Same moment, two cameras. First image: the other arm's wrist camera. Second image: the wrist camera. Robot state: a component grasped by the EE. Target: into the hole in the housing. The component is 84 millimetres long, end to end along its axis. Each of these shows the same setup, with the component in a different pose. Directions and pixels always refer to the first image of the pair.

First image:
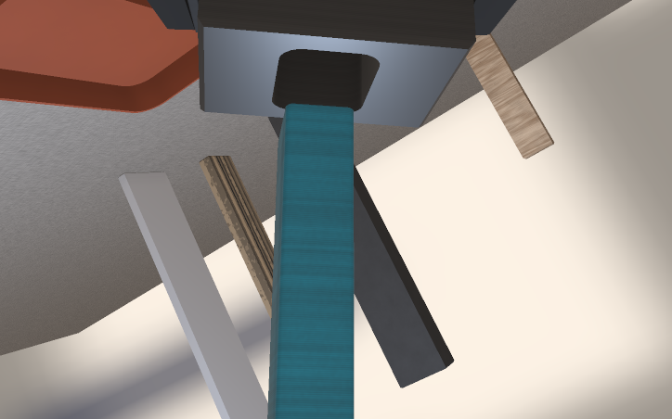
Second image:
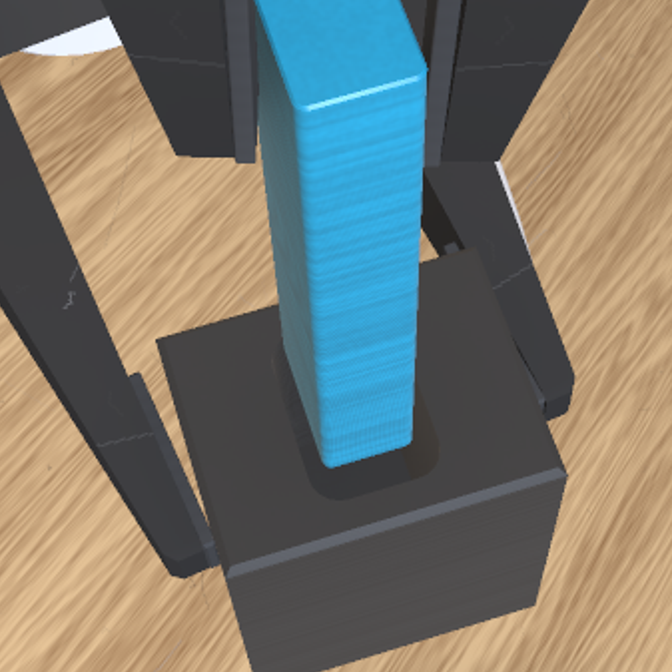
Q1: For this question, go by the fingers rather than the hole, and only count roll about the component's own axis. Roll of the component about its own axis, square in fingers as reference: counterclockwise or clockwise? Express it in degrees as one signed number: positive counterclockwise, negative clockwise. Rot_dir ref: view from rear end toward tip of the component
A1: 18.0
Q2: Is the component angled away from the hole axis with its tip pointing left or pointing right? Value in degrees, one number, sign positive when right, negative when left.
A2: -0.4
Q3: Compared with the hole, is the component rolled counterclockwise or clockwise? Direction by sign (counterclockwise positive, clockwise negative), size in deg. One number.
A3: 0.0
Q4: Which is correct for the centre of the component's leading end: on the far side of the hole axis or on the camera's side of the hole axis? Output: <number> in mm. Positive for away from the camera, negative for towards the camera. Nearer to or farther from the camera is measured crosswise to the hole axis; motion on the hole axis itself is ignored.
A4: 1.4
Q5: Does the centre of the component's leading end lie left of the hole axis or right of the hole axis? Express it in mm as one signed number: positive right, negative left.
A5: -1.6
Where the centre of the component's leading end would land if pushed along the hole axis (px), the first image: (315, 86)

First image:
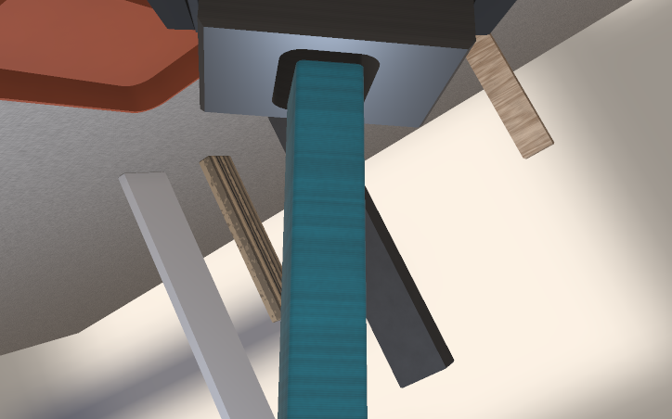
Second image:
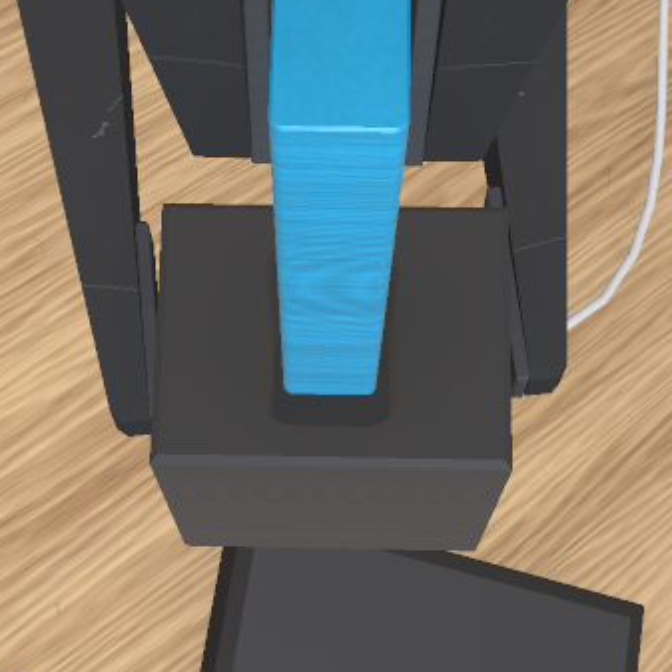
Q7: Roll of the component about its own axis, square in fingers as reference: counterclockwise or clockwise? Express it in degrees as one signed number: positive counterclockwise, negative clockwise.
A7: 0.0
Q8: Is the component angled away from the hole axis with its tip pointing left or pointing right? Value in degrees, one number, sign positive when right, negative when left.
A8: -0.6
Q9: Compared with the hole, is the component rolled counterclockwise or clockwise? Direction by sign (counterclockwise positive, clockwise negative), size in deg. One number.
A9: 0.0
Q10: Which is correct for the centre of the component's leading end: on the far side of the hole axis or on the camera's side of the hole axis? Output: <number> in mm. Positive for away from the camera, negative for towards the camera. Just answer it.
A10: -0.9
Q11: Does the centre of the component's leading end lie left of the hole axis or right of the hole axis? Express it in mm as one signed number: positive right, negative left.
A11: 0.1
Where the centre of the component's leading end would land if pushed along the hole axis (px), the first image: (323, 81)

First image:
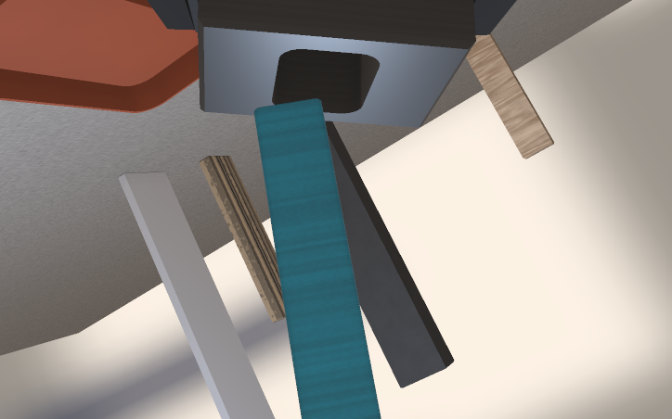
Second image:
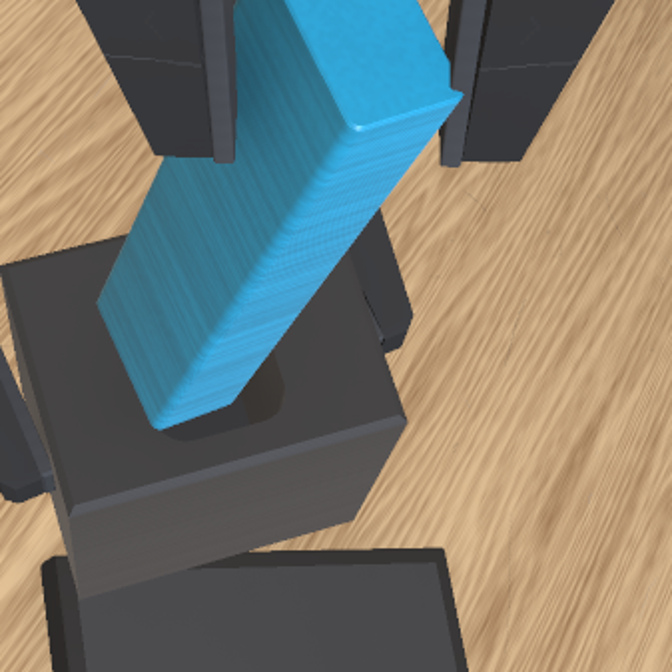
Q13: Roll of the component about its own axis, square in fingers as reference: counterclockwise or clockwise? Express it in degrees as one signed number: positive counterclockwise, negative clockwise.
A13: 27.5
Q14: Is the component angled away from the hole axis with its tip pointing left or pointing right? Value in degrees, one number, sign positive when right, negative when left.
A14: -11.1
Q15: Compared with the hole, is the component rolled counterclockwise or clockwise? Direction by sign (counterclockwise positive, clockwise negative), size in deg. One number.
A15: 8.0
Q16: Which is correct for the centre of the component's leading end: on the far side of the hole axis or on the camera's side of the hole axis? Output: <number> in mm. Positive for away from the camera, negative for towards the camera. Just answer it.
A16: 1.6
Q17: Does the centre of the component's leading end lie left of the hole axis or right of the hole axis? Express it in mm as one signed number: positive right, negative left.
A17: -6.4
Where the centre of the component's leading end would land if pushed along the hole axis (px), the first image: (290, 86)

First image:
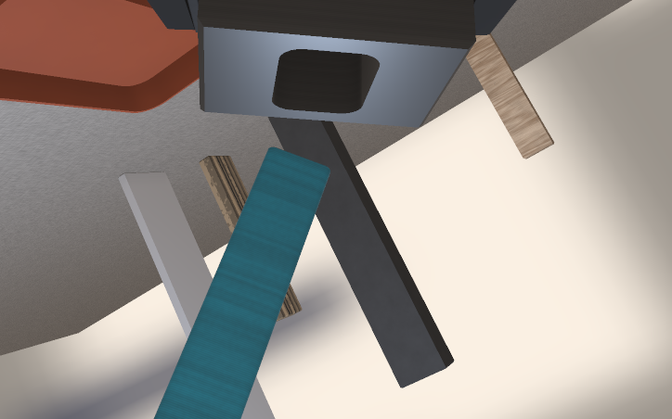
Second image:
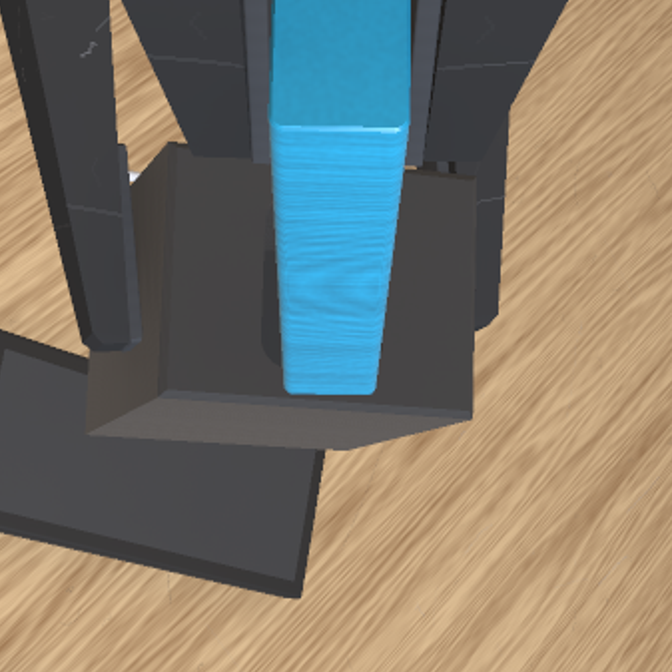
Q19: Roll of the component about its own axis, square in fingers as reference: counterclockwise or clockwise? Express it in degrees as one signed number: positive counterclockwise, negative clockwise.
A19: 0.0
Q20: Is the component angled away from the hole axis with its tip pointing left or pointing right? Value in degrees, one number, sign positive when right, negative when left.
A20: 16.6
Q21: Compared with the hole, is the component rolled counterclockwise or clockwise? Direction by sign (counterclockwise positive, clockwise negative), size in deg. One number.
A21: -0.7
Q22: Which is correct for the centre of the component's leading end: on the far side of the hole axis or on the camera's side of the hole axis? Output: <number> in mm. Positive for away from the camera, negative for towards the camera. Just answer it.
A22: 8.8
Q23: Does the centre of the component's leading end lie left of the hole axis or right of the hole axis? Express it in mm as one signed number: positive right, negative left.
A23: -5.3
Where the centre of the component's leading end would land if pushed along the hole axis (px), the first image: (296, 102)

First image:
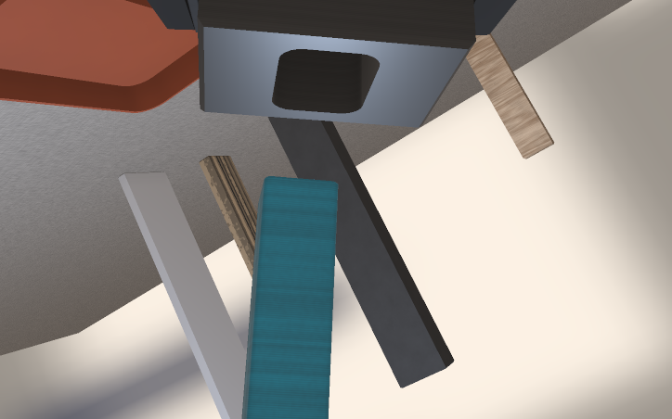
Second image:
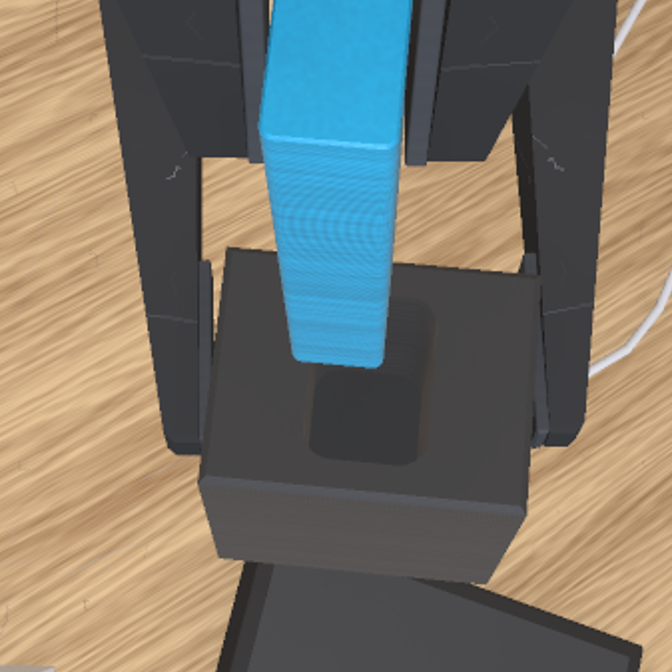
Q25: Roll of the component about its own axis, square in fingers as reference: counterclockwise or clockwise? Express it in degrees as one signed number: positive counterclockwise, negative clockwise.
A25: -4.7
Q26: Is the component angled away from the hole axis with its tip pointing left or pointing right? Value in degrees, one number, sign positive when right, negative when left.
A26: 1.4
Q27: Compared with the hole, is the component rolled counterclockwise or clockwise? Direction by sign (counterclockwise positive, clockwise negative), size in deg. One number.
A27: -0.3
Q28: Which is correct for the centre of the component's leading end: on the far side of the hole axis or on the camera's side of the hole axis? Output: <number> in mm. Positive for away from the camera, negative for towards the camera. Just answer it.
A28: -4.7
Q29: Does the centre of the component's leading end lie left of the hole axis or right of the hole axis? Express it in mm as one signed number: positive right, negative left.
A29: -4.5
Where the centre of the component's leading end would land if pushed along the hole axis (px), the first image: (300, 72)

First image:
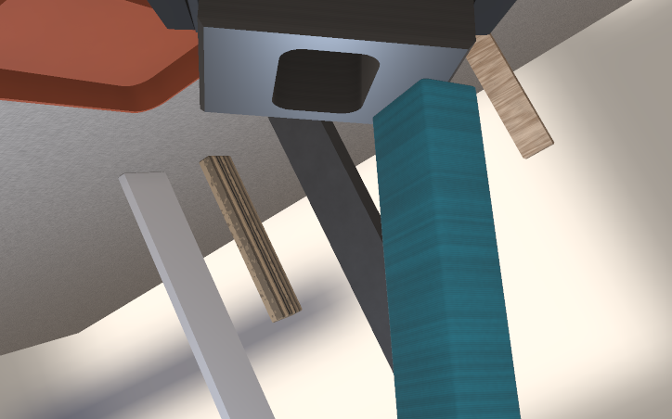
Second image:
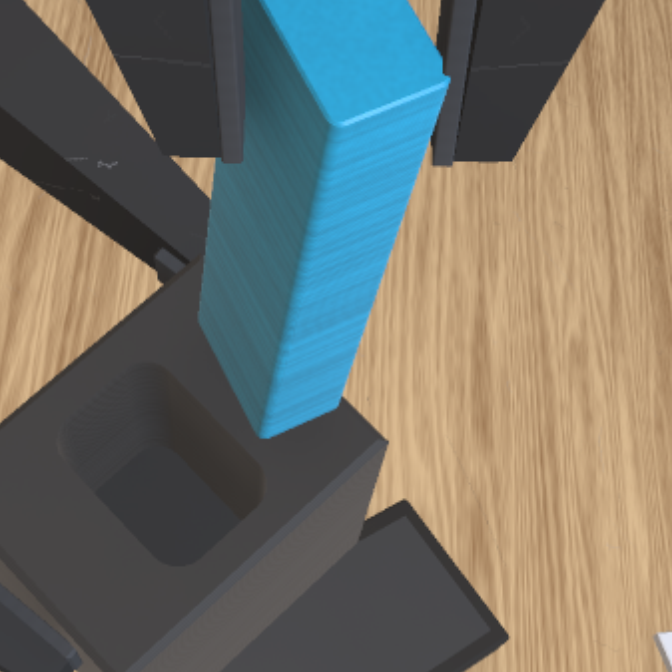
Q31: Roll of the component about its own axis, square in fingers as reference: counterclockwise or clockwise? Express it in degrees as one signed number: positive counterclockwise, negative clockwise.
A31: 28.0
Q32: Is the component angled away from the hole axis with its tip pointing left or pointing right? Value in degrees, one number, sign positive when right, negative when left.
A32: -4.1
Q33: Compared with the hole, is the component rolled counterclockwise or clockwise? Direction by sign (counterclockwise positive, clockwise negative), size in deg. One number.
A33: -17.1
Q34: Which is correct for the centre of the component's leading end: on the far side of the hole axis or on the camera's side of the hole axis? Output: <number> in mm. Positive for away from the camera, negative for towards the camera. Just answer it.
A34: 3.7
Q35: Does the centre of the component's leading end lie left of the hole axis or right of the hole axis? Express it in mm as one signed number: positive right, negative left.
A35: 19.5
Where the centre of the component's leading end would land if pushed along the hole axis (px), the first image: (421, 91)
